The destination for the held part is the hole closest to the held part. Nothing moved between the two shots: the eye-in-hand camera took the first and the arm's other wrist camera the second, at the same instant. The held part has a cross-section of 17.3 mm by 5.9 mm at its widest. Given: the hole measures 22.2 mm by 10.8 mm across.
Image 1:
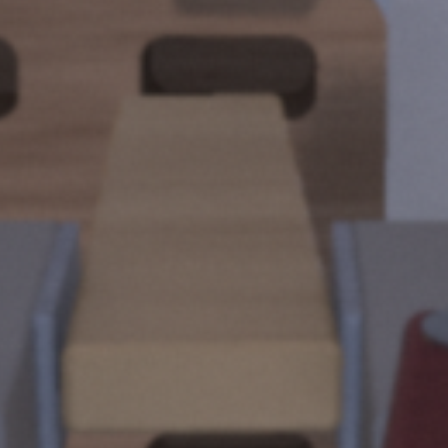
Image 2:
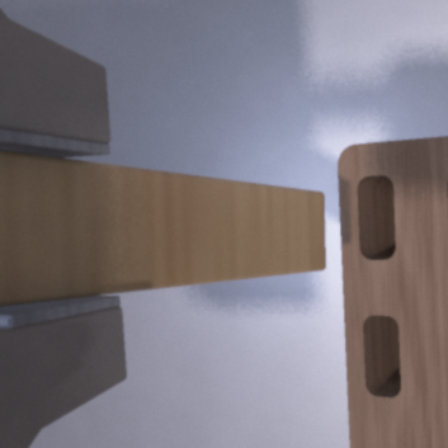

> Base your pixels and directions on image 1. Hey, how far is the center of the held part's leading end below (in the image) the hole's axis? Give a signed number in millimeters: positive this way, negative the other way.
0.1

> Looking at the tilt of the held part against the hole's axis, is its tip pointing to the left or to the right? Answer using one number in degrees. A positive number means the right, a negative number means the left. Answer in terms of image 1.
-2.4

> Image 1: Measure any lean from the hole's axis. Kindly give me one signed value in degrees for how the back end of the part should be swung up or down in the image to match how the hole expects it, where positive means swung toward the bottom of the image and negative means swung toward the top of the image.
-2.4°

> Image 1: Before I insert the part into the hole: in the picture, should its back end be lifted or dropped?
Lifted
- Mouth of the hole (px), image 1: (228, 78)
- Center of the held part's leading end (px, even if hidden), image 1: (199, 121)
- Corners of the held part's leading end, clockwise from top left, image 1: (123, 100), (275, 99), (275, 142), (124, 144)
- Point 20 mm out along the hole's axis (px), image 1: (224, 105)
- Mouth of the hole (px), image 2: (376, 218)
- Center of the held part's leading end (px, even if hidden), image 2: (315, 231)
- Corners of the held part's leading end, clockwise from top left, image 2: (304, 194), (323, 193), (325, 268), (306, 268)
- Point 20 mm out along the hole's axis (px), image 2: (336, 219)
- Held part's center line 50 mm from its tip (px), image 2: (125, 229)
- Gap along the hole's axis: 29.2 mm
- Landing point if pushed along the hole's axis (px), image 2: (377, 227)
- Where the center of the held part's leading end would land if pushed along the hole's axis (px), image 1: (209, 79)
